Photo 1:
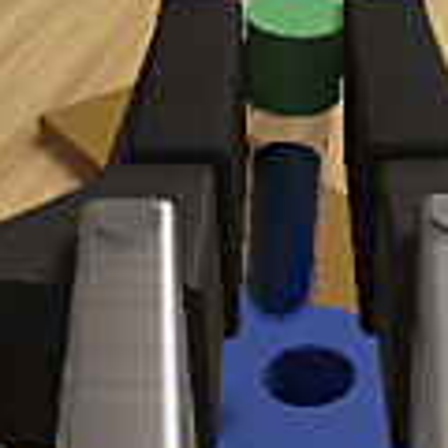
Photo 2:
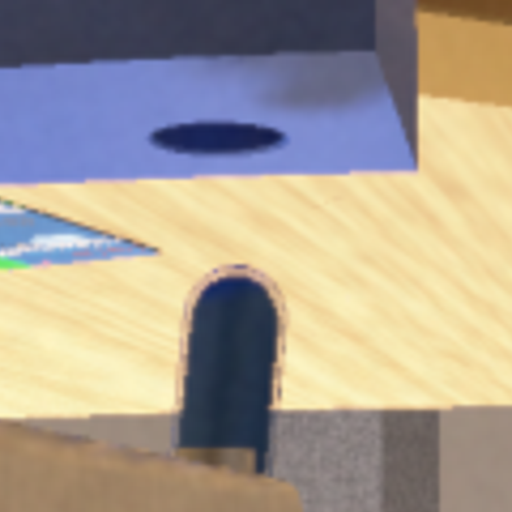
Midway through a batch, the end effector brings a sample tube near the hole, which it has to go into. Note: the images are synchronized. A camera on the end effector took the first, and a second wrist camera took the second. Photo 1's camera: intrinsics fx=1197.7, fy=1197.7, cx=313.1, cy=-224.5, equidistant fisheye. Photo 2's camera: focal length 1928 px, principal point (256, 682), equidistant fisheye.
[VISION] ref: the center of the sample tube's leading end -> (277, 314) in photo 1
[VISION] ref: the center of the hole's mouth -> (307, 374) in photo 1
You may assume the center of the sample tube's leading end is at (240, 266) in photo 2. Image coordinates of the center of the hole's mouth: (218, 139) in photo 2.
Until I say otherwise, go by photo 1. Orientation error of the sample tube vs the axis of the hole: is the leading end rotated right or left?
Left
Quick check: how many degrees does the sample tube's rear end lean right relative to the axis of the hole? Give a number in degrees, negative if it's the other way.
4
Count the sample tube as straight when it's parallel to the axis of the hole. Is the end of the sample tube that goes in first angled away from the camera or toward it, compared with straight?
away
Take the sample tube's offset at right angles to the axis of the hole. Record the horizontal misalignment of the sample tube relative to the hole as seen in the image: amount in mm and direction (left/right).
3.4 mm left
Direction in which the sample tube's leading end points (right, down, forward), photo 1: [-0.06, 0.96, 0.27]
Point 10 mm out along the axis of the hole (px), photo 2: (217, 254)
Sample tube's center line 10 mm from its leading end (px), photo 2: (228, 386)
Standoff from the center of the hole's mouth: 11.7 mm
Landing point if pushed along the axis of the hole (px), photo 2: (241, 129)
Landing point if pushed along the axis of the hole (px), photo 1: (279, 385)
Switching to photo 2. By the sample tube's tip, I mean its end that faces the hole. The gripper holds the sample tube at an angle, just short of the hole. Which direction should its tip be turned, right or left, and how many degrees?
Left, 5 degrees
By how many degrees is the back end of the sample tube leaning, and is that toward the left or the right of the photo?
5°, toward the left.
